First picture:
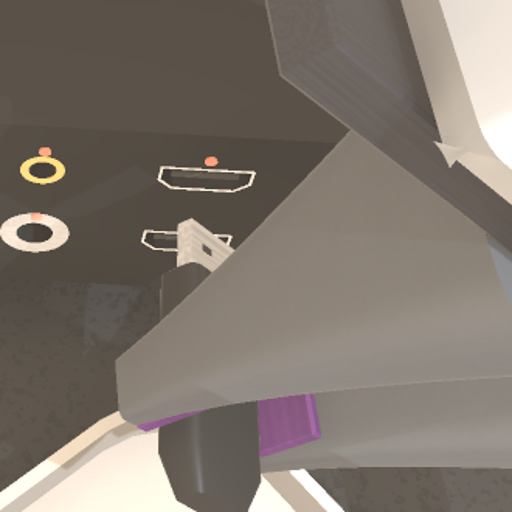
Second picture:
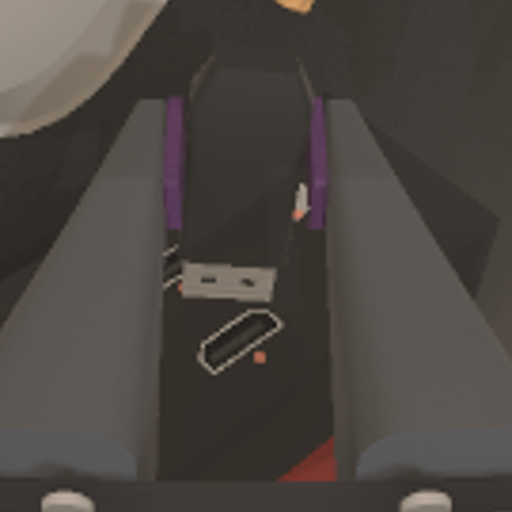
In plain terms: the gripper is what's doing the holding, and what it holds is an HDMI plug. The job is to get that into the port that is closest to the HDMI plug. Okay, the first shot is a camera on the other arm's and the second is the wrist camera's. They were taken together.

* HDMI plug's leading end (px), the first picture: (207, 241)
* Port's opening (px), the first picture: (205, 179)
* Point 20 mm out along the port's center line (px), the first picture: (213, 283)
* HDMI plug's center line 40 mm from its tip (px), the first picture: (210, 473)
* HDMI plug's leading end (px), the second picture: (225, 288)
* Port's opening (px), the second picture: (237, 338)
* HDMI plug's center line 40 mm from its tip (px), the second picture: (253, 90)
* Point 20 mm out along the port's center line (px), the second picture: (243, 258)
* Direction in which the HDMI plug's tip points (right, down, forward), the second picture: [-0.10, 0.73, 0.67]
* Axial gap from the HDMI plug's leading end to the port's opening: 10 mm
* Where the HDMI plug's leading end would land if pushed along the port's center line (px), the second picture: (223, 327)
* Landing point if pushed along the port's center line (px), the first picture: (203, 190)

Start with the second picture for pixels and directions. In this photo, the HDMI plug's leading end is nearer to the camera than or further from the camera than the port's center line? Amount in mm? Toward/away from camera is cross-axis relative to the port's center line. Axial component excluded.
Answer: Further, 2 mm

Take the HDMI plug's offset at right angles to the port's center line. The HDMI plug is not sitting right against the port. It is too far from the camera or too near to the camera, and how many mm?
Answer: Too far from the camera, by 2 mm.

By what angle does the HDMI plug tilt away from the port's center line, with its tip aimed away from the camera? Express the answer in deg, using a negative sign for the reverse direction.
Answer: -2

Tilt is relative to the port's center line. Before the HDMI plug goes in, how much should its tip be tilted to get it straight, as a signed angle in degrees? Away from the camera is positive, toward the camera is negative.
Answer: +2°

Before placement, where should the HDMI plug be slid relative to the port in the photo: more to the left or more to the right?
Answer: It should be slid more to the right.

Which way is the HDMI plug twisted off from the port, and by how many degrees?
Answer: Clockwise, 42°

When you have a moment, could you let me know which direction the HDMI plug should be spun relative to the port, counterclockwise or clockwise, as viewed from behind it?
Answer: Counterclockwise
